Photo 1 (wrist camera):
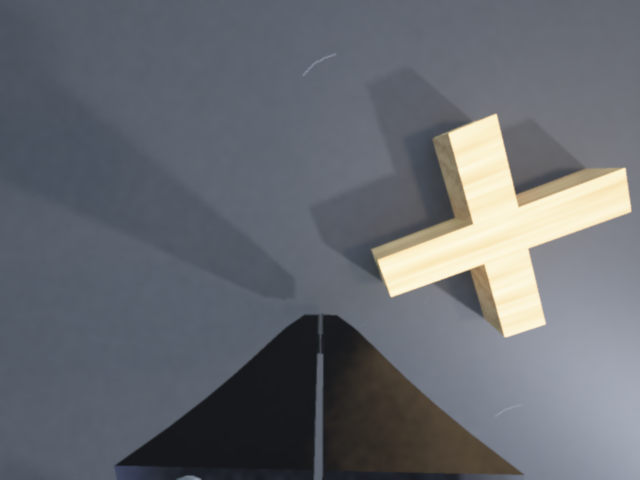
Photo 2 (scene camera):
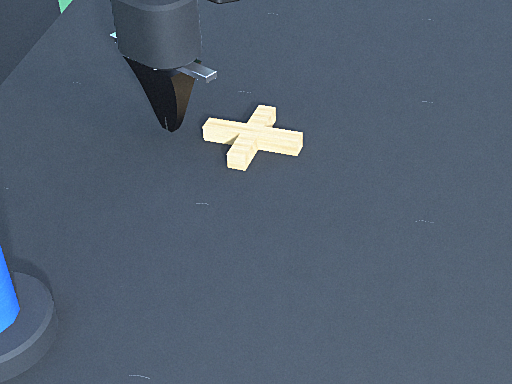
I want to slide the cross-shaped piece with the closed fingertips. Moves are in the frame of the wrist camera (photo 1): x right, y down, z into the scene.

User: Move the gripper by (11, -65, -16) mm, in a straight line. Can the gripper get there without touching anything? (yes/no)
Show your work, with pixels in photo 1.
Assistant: Path of the gripper's tip: (320, 322) to (351, 157)
Height above the table: 9 mm to 9 mm
Nothing is in the way.
Answer: yes
